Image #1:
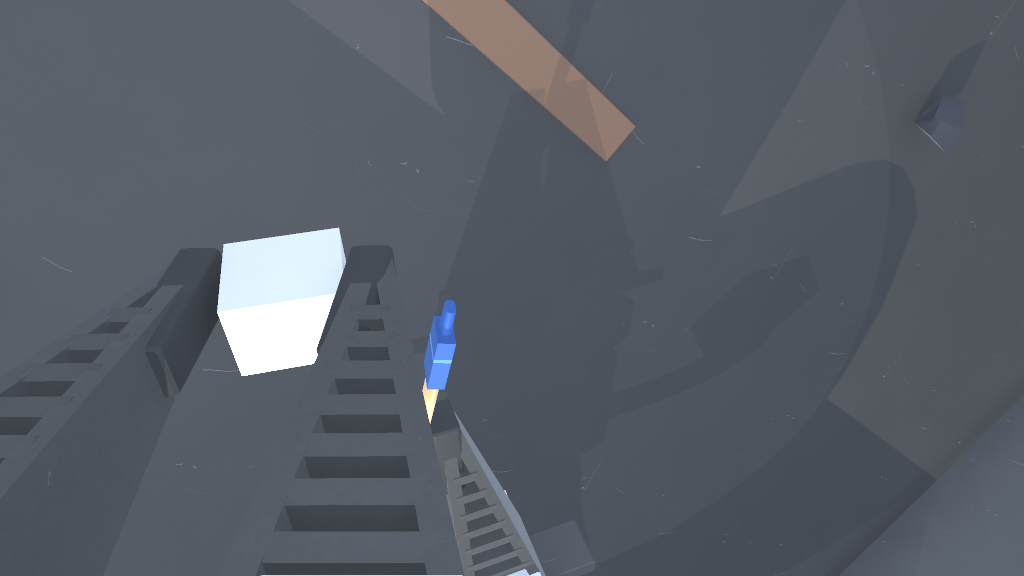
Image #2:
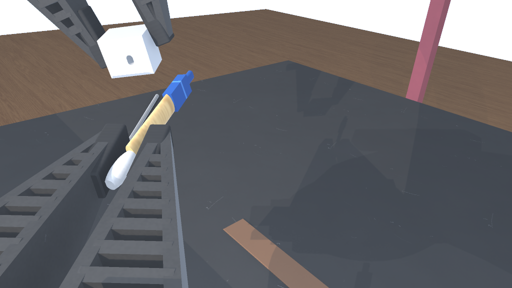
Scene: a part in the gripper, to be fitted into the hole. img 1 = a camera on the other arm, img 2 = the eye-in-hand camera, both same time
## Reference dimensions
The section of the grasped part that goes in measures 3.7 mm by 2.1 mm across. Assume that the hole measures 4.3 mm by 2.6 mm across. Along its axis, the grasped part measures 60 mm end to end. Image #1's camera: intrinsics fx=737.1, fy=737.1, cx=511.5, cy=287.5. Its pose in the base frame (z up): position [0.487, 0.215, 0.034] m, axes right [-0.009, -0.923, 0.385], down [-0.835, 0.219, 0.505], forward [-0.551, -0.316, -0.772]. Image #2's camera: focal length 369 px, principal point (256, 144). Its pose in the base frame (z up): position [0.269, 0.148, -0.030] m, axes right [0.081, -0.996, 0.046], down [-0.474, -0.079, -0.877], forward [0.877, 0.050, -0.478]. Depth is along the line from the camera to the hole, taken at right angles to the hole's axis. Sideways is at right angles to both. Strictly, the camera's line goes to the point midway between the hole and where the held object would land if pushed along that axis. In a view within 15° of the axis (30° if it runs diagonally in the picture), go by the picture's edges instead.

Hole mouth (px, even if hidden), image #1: (314, 333)
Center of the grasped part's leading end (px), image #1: (450, 306)
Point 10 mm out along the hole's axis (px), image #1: (325, 372)
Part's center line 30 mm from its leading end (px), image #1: (427, 404)
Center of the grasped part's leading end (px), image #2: (191, 74)
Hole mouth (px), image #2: (130, 60)
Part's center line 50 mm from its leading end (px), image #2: (128, 159)
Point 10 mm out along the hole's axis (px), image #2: (122, 71)
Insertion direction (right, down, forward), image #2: [0.03, -0.60, 0.80]
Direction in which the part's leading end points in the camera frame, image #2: [0.24, -0.64, 0.73]
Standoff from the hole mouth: 0.51 cm
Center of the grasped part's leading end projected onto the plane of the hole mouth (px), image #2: (193, 68)
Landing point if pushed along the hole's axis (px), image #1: (448, 286)
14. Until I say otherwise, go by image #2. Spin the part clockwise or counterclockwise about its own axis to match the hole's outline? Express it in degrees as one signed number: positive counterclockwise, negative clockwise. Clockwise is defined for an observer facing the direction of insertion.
-3
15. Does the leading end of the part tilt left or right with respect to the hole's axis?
Right
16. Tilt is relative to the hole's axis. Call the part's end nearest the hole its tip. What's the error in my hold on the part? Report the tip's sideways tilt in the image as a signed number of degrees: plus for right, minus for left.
8°
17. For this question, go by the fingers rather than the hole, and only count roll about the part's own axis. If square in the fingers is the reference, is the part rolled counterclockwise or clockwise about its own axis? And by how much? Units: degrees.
Counterclockwise, 11 degrees
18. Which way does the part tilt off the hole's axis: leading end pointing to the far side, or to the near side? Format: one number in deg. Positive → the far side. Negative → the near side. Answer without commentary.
-11
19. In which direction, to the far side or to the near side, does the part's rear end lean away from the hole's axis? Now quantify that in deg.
Far side, 11 degrees
